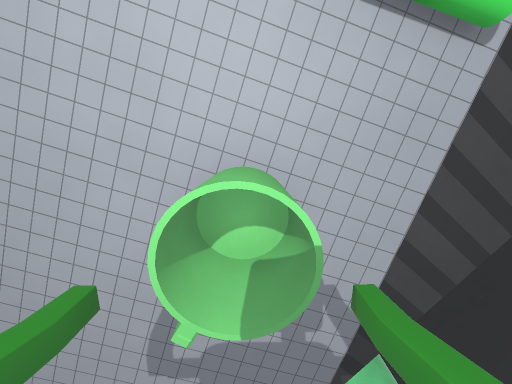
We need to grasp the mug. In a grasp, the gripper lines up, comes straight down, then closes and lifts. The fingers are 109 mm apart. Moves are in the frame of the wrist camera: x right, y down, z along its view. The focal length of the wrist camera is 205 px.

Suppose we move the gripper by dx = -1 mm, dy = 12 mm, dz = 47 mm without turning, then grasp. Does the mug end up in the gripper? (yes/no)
yes
